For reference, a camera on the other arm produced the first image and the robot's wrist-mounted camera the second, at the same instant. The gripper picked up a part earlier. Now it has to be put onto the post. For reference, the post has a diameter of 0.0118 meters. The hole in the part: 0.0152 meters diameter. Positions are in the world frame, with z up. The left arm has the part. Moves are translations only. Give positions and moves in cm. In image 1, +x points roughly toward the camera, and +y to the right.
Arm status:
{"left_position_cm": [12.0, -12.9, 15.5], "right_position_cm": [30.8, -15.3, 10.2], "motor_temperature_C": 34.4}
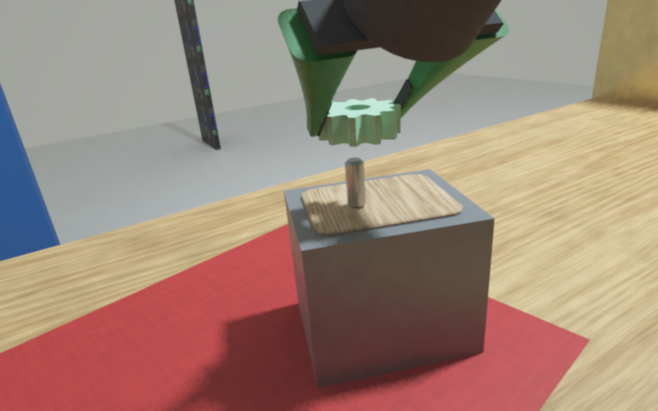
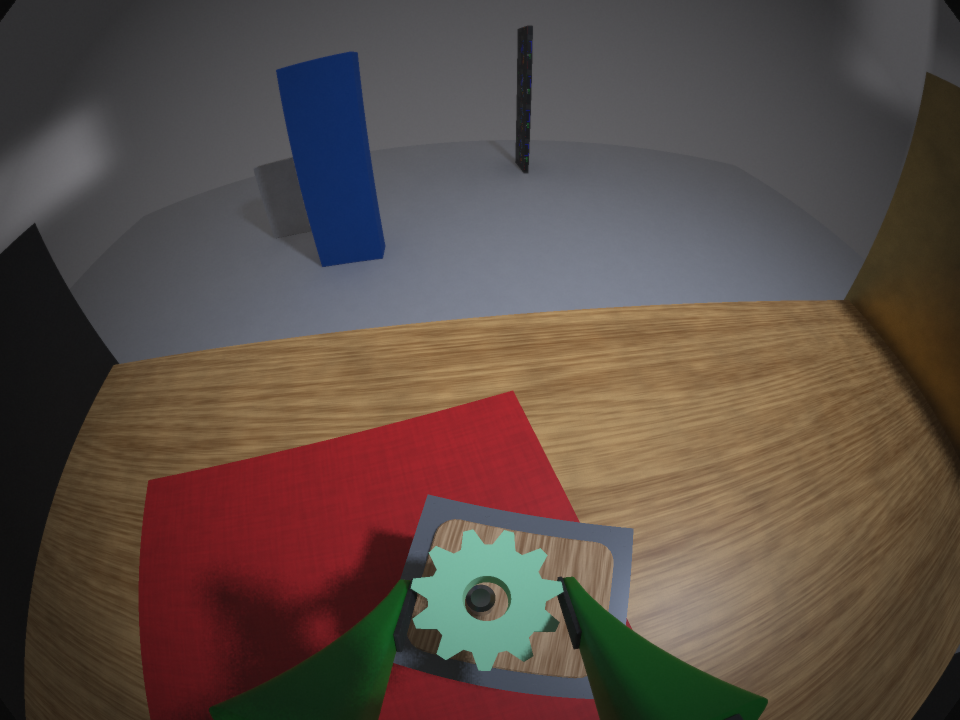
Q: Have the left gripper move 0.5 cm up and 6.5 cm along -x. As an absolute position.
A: [5.5, -12.9, 16.0]
